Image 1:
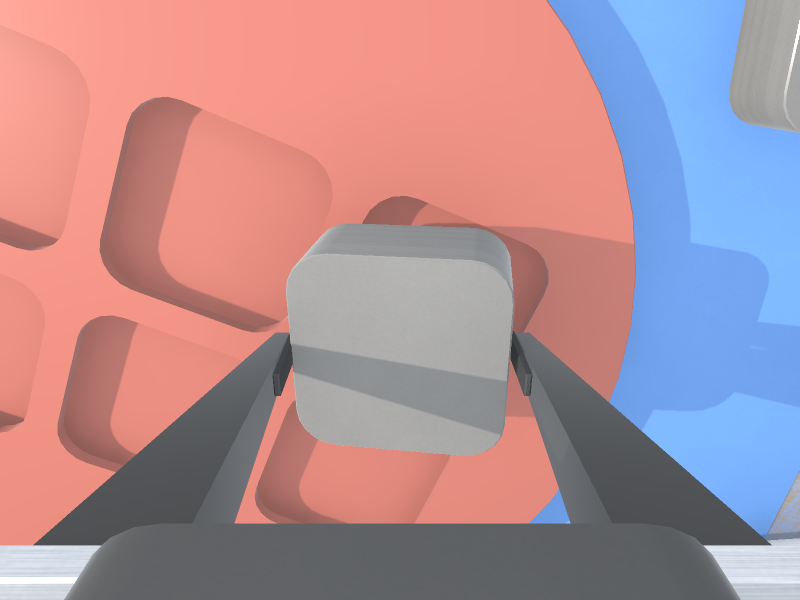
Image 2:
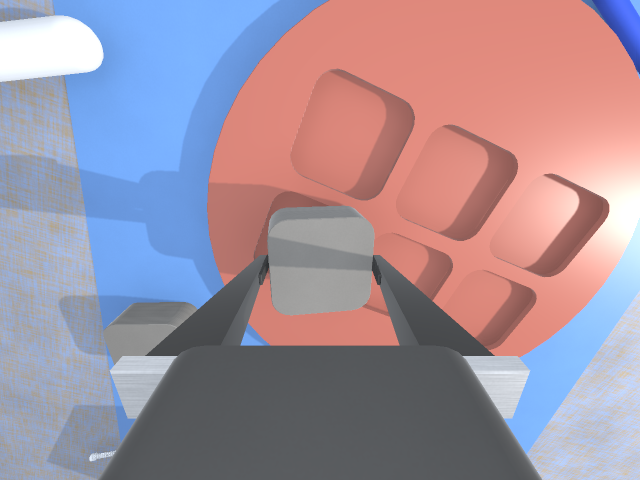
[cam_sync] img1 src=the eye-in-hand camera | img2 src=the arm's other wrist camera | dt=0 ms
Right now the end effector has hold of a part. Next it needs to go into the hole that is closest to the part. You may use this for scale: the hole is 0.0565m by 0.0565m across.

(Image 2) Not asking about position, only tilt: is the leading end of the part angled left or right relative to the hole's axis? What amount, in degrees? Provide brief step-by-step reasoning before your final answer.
Leading end at [316, 250]
20 mm back along its center line: [320, 264]
If it were straight, that would be at [315, 265]
The difference has a component of 5.0 px right
At about 1.89 px/mm, that's 5.0 / 1.89 = 2.6 mm
Its rear end leans asin(2.6 / 20) = 7° that way, so its leading end points left
=> Left, 7 degrees
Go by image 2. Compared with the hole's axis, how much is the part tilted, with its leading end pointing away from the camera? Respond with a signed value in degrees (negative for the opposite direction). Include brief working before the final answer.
Leading end at [316, 250]
20 mm back along its center line: [320, 264]
If it were straight, that would be at [315, 265]
The difference has a component of 1.4 px closer to the camera
At about 1.69 px/mm, that's 1.4 / 1.69 = 0.8 mm
Its rear end leans asin(0.8 / 20) = 2° that way, so its leading end points farther from the camera
=> +2
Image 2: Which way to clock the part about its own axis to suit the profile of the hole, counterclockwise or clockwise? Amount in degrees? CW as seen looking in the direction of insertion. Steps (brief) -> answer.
Across its leading end, its midline runs from [270, 252] to [359, 247]
Matched to the hole, that would run from [273, 235] to [355, 263]
So it's rolled about 23° counterclockwise
=> Clockwise, 23 degrees
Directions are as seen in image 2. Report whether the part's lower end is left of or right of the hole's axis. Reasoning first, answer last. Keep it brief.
Leading end at [316, 250], hole at [305, 244]
Gap along the axis ≈ 7.5 mm
Pushed straight in, it lands at [316, 245]
Its miss has a component of 10.4 px right
Scale that way ≈ 1.61 px/mm
Offset = 10.4 / 1.61 = 6.5 mm
=> Right
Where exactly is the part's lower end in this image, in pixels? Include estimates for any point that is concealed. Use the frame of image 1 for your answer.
[410, 316]
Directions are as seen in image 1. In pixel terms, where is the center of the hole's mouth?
[432, 308]
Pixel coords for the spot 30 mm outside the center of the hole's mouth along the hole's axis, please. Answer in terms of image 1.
[437, 355]
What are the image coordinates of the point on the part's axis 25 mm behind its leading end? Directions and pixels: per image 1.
[397, 360]
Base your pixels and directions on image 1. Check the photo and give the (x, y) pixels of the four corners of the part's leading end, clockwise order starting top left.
[312, 221], [514, 228], [500, 404], [323, 390]
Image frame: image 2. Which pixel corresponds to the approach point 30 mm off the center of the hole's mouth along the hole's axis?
[303, 266]
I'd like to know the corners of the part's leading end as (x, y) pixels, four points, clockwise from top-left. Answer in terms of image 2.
[267, 208], [361, 204], [357, 286], [273, 292]
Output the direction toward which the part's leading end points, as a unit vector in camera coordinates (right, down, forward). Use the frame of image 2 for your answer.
[-0.14, -0.34, 0.93]
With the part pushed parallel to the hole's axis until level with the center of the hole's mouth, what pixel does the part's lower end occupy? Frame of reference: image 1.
[410, 306]
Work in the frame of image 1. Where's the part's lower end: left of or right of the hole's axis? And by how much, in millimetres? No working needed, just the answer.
Left, 6.4 mm
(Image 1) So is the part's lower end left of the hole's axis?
Yes
